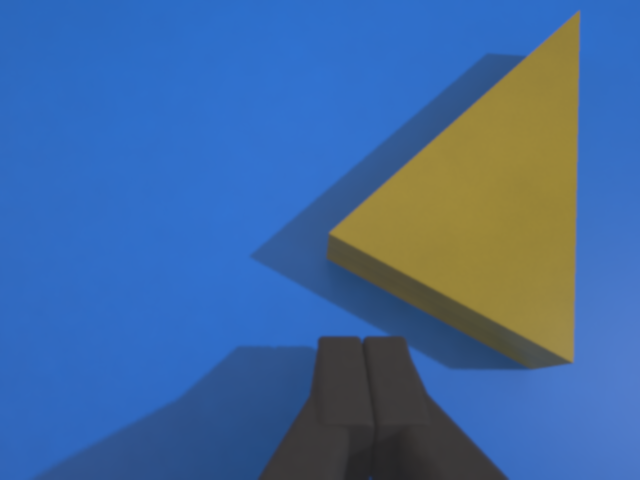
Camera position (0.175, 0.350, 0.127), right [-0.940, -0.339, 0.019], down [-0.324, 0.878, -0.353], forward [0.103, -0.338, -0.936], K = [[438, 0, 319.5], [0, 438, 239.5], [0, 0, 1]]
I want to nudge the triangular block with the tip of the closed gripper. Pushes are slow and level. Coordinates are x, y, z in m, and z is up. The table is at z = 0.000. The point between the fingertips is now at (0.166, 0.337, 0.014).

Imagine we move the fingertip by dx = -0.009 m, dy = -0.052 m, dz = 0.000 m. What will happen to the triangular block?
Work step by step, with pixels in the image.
The push goes from (360, 364) to (443, 199).
In the image, it goes mostly up.
The center of mass is at (484, 198). Projected to the push's height, it's at (488, 193).
The push's line passes left of the center of mass.
Pushing up, left of the center of mass, turns it clockwise.
Answer: It slides, and turns clockwise by about 10° (seen from above).

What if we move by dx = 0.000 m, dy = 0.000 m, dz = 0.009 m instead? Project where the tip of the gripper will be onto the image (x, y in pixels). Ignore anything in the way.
(364, 361)

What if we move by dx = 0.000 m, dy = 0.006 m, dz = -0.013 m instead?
(348, 390)

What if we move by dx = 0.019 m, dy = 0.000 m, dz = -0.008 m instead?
(288, 341)
